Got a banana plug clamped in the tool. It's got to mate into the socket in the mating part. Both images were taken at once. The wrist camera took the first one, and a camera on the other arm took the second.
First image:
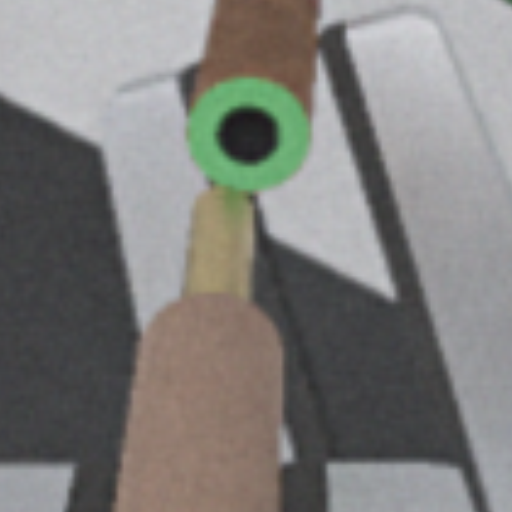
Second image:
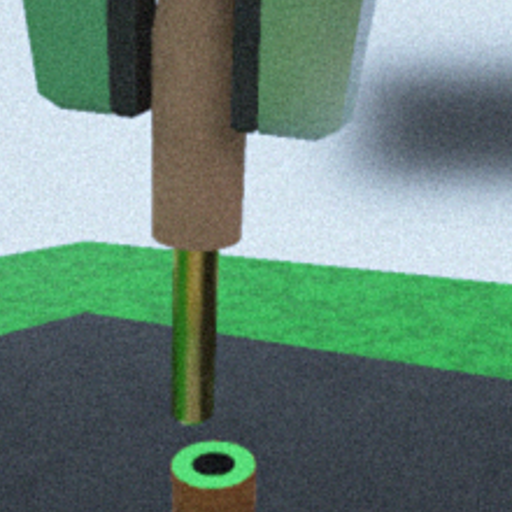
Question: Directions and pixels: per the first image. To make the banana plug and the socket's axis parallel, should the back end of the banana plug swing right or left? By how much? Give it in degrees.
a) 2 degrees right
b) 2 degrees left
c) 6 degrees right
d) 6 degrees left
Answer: b
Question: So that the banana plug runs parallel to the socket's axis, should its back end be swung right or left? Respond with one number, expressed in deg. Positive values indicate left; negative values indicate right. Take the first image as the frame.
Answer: 2
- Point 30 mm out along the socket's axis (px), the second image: (209, 165)
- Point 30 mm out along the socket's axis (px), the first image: (211, 379)
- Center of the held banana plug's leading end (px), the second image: (191, 417)
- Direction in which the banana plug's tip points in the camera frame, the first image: [-0.03, -0.27, 0.96]
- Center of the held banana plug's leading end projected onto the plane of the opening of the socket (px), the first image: (230, 166)
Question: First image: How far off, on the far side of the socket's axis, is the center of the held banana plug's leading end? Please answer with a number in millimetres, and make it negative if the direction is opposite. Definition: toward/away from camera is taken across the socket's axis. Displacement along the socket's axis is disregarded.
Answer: 2.4
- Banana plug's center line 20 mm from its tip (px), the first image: (209, 375)
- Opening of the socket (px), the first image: (248, 135)
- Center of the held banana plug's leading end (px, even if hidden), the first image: (223, 210)
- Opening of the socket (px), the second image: (213, 464)
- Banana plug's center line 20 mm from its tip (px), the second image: (197, 212)
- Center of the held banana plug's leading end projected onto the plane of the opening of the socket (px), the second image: (193, 474)
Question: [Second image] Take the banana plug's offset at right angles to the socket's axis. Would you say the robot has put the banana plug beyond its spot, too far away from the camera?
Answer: No
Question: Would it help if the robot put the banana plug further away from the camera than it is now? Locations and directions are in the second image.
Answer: Yes
